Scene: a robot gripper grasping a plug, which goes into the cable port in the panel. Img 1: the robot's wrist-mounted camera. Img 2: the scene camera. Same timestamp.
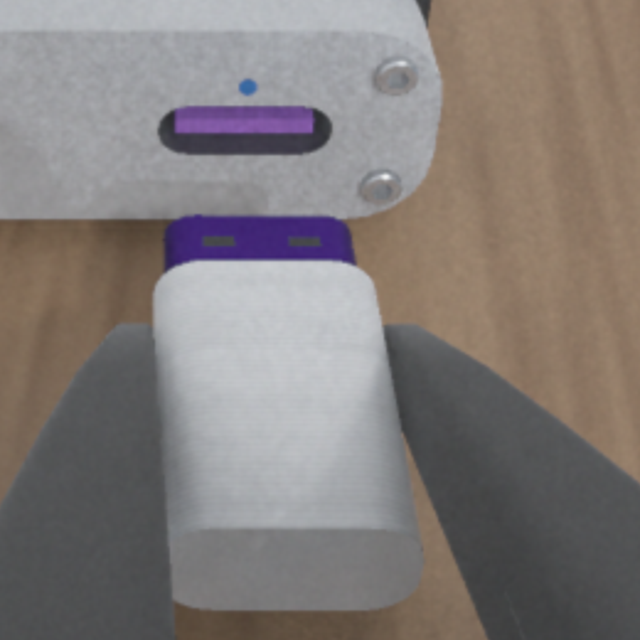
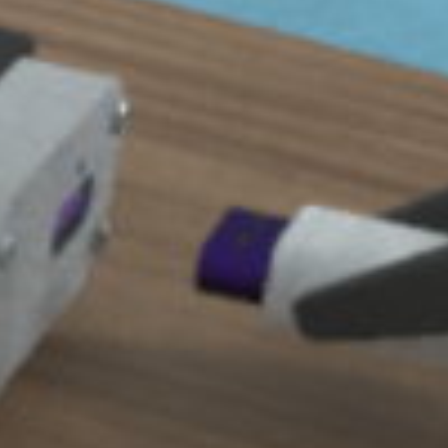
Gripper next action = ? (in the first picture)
It's lined up and straight, so push it straight in.
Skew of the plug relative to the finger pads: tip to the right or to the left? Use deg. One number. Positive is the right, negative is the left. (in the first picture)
0
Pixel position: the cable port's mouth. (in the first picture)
(244, 130)
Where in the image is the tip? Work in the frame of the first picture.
(256, 237)
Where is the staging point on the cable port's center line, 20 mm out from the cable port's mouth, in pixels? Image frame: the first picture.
(257, 255)
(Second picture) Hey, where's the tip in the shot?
(213, 248)
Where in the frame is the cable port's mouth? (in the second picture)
(72, 216)
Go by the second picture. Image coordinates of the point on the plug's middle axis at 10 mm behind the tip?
(294, 266)
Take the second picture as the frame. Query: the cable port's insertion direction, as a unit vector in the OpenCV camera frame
[-0.94, -0.21, 0.25]
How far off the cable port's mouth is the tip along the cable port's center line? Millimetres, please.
17.5 mm
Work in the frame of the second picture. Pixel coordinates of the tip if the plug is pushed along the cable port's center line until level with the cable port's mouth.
(72, 215)
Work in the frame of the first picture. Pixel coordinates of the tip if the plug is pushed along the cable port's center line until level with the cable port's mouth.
(245, 129)
